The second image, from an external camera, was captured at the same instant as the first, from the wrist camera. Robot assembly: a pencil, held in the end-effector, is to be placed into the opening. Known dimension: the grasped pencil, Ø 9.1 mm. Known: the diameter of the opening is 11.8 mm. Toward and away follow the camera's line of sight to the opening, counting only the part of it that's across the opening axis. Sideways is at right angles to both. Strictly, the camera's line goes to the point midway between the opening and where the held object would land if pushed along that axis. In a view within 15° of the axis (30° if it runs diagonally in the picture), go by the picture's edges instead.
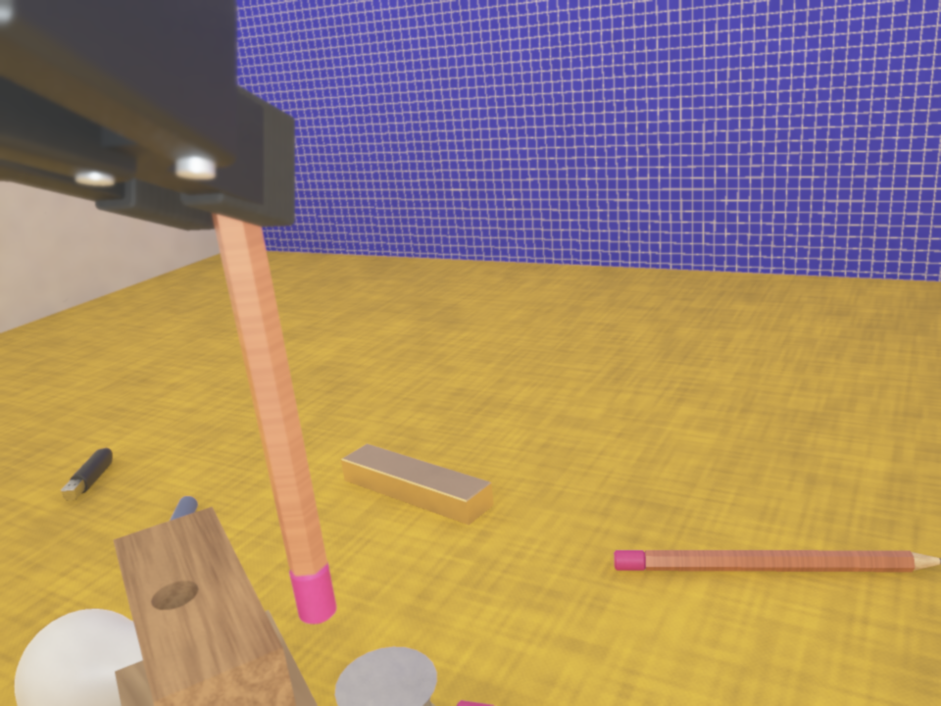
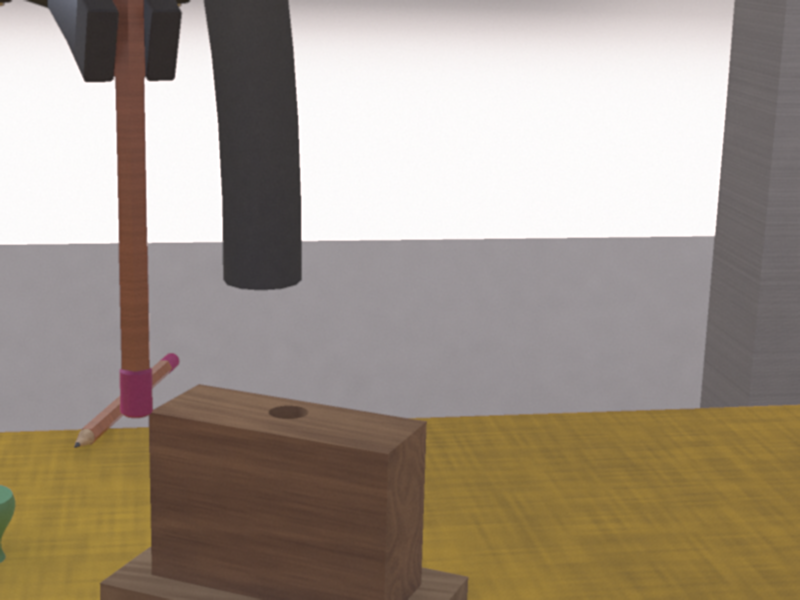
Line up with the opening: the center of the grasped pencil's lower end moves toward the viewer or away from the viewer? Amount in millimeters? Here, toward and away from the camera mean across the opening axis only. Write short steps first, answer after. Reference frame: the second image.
The second image: bottom at [136, 414], opening at [288, 412]
The first image: bottom at [318, 614], opening at [174, 595]
Let g be the gap along the axis, d the offset away from the second image's camera, and s the offset to the right in the second image
s ≈ -43.1 mm
In the second image it looks -0.6 mm out along the axis: 0.94 g + 0.33 d + 0.02 s = -0.6
In the first image it looks 28.9 mm across the axis (right is positive): -0.85 d - 0.52 s = 28.9
Solving: g = 3.0 mm, d = -7.6 mm
=> away, 7.6 mm
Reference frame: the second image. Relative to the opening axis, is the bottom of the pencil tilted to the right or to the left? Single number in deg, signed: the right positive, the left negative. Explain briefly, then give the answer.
Bottom at [136, 414]
50 mm back along its center line: [133, 241]
If it were straight, that would be at [132, 241]
The difference has a component of 0.3 px to the right
At about 3.72 px/mm, that's 0.3 / 3.72 = 0.1 mm
Its top leans asin(0.1 / 50) = 0° that way
=> 0
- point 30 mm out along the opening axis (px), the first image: [146, 494]
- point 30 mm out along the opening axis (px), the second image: [289, 313]
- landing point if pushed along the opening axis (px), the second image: [136, 424]
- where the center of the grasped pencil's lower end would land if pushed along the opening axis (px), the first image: [320, 624]
